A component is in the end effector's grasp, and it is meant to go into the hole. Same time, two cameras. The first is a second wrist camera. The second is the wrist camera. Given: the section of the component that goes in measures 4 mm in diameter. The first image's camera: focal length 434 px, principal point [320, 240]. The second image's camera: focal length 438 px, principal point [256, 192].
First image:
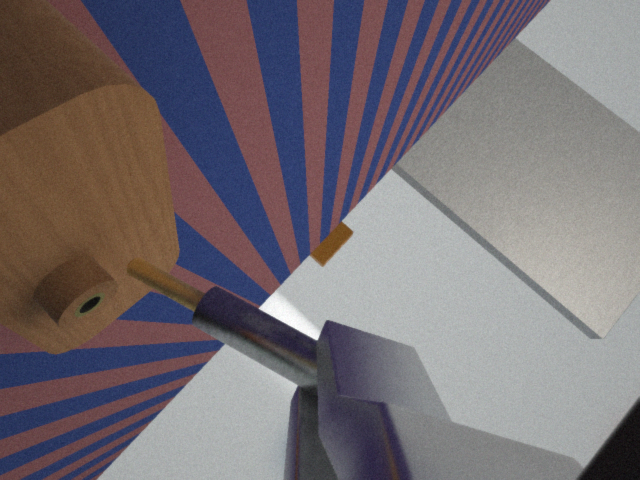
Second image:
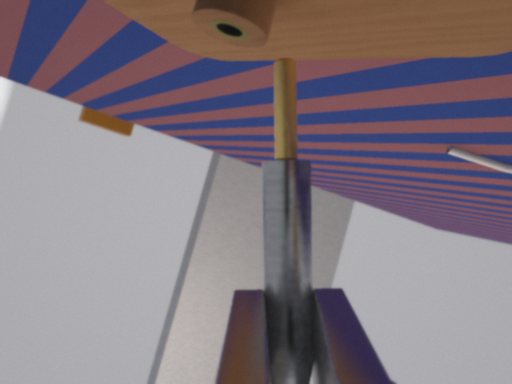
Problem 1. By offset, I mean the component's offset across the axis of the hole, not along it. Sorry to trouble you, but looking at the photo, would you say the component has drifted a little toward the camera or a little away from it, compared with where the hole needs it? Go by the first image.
toward
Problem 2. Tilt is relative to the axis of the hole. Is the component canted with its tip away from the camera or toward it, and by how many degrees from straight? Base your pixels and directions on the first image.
Tip away from the camera, 11°
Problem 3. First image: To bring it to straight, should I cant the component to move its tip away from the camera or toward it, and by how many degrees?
Tip toward the camera, 11°
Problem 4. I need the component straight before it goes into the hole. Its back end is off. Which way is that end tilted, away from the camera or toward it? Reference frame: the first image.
Toward the camera.
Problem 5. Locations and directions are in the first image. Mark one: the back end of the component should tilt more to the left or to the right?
left
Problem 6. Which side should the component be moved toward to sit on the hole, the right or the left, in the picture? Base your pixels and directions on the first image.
left
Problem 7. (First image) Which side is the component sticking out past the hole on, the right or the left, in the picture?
right
